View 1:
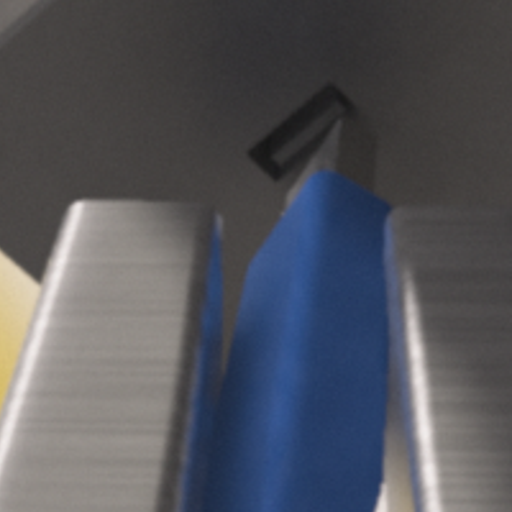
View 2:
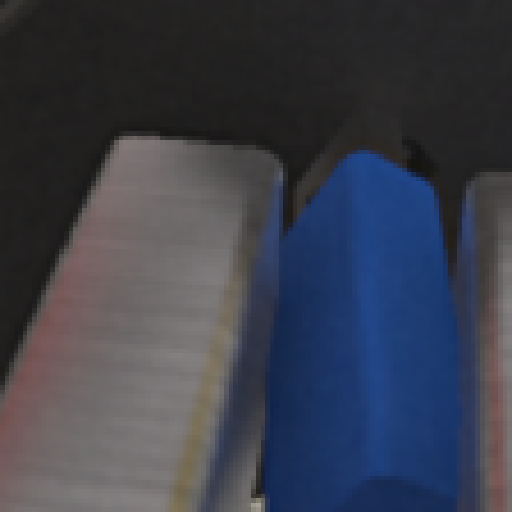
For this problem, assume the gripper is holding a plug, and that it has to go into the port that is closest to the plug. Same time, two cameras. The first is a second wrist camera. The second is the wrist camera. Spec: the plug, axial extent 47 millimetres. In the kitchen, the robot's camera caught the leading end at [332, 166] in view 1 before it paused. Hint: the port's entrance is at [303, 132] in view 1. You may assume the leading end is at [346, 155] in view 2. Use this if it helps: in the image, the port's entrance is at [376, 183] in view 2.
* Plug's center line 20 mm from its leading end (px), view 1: [312, 301]
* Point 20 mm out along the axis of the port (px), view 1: [308, 260]
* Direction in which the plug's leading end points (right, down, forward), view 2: [-0.07, -0.55, 0.83]
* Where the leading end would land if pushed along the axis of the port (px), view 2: [347, 150]
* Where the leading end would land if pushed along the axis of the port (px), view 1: [331, 161]
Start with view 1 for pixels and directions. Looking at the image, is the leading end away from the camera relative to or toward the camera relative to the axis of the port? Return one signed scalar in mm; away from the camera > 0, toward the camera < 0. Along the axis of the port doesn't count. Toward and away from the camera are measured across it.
4
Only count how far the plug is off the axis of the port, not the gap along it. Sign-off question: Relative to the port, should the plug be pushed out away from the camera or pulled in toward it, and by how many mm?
In toward the camera, 4 mm
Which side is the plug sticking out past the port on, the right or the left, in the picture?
right
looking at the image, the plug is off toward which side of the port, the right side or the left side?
the right side
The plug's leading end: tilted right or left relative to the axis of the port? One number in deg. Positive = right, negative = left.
8
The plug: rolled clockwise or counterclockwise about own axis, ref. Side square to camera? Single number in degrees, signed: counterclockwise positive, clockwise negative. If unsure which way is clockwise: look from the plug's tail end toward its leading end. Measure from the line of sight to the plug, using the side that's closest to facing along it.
-23
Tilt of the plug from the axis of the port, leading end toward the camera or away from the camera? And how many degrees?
0°
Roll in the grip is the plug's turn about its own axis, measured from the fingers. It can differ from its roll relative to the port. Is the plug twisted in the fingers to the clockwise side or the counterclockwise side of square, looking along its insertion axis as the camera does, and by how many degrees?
the clockwise side, 29 degrees
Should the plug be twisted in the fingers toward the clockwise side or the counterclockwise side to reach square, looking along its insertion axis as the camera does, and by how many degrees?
the counterclockwise side, 29 degrees
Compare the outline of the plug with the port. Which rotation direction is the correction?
Clockwise
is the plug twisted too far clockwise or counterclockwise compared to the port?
counterclockwise
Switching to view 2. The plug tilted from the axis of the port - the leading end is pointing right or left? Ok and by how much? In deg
Left, 8°
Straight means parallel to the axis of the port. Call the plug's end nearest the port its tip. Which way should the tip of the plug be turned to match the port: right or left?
Right
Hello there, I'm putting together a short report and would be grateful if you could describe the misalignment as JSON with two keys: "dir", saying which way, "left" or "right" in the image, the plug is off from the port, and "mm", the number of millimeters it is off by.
{"dir": "left", "mm": 3}
